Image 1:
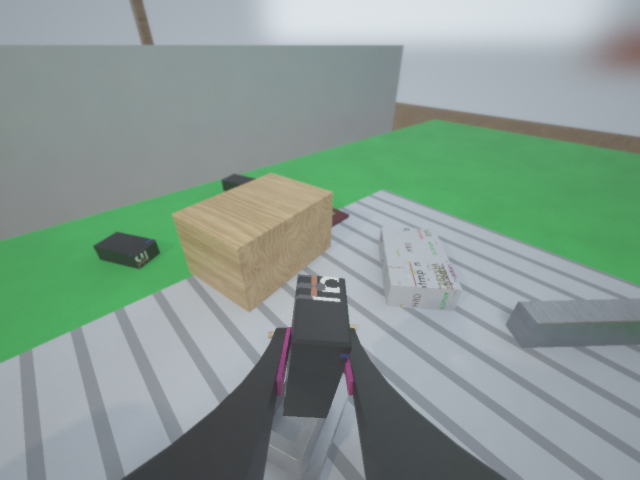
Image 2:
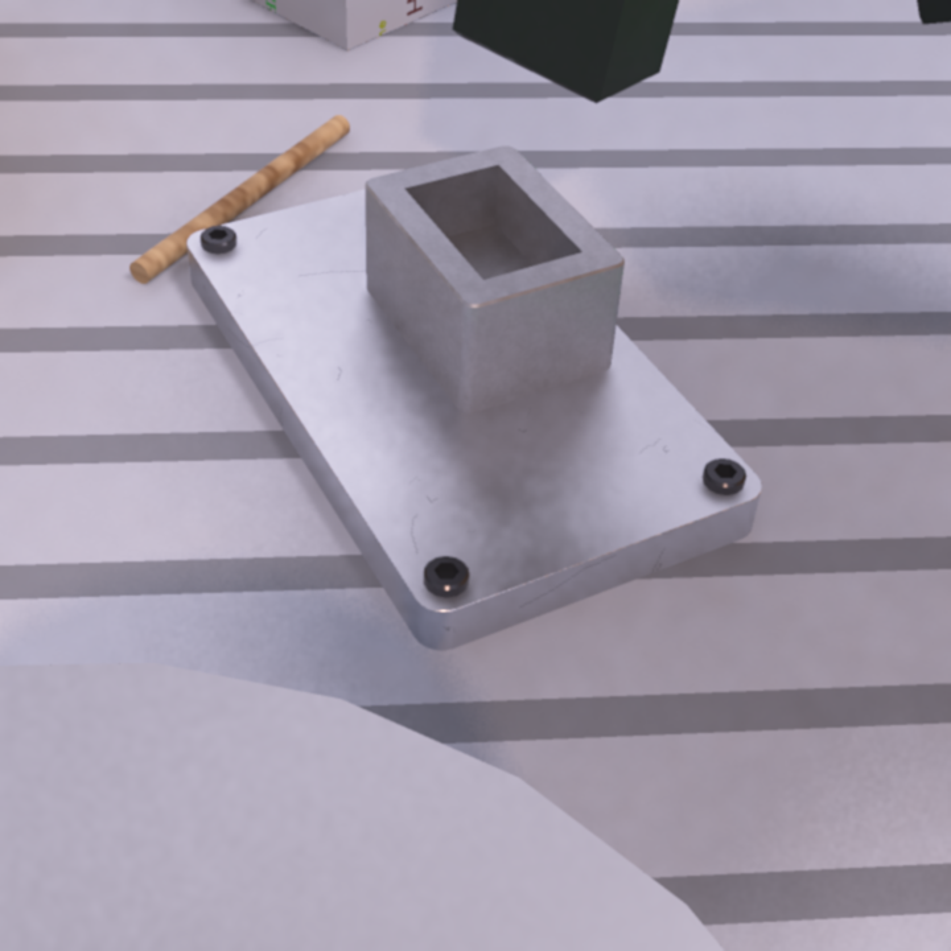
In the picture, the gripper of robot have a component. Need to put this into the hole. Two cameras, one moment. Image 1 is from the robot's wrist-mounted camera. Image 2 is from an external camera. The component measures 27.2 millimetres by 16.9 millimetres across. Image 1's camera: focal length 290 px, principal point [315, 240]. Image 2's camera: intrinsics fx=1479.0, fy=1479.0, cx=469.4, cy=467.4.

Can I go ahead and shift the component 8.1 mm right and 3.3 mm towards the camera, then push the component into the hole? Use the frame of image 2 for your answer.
No. That move goes the wrong way. Swing the component's tail end 7 degrees left and 4 degrees towards the camera, pivoting on its bottom. Twist it 25 degrees clockwise, as seen from its tail end. Move the component 8.1 mm left and 3.3 mm towards the camera. Then push it straight in.
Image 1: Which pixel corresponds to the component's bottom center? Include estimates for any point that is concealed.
[305, 382]
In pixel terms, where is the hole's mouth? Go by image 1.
[292, 404]
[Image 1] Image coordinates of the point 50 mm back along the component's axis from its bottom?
[321, 307]
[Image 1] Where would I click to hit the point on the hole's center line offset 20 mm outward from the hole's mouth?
[290, 381]
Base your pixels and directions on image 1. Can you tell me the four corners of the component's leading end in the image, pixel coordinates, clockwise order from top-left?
[290, 353], [322, 356], [323, 416], [285, 414]
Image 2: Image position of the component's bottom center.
[554, 56]
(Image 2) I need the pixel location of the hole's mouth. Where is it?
[491, 219]
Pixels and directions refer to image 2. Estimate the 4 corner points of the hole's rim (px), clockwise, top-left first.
[404, 188], [498, 164], [582, 252], [483, 280]
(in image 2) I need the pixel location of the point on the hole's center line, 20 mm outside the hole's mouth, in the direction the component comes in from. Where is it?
[497, 109]
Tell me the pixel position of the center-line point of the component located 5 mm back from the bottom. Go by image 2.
[561, 25]
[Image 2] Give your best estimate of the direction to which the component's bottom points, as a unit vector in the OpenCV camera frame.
[-0.17, 0.75, 0.64]
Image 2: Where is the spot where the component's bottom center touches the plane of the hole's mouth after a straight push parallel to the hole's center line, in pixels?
[542, 211]
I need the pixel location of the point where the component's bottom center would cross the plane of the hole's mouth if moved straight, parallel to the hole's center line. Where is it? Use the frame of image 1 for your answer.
[306, 415]
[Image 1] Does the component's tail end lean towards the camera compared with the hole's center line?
Yes
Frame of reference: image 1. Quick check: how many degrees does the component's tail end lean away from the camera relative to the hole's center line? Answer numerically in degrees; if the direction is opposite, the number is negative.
-5
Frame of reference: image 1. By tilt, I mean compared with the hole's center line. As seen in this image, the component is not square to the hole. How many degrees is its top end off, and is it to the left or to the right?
7 degrees, to the right
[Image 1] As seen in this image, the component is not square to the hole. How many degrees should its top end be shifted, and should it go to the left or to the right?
7 degrees, to the left
